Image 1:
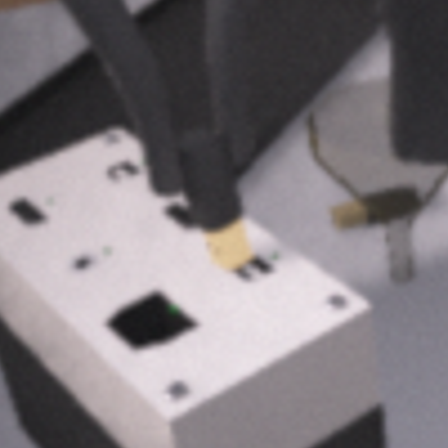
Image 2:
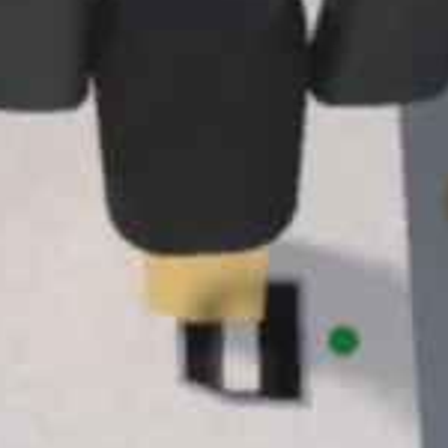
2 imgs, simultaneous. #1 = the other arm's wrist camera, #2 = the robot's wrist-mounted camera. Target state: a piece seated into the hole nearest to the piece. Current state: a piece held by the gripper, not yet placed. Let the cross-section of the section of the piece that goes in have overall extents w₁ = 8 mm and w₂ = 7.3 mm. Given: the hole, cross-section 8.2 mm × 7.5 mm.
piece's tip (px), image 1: [231, 259]
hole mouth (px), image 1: [252, 269]
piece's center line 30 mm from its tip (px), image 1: [198, 153]
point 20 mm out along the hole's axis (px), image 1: [240, 197]
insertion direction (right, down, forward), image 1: [0.06, 0.83, 0.56]
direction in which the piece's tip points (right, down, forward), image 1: [0.15, 0.79, 0.59]
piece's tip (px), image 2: [201, 267]
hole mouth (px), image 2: [242, 339]
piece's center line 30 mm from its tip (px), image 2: [198, 13]
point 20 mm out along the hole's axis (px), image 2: [282, 206]
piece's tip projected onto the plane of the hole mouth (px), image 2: [198, 280]
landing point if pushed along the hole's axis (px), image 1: [232, 266]
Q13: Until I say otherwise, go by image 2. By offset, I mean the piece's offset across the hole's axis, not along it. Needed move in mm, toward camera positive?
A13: 3 mm
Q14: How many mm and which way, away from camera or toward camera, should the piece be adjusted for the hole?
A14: 3 mm toward the camera.
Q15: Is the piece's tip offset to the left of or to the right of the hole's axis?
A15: left
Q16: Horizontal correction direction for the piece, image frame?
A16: right
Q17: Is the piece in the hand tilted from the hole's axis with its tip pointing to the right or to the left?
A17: right
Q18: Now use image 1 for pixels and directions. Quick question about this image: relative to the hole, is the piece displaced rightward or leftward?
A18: It's displaced leftward.
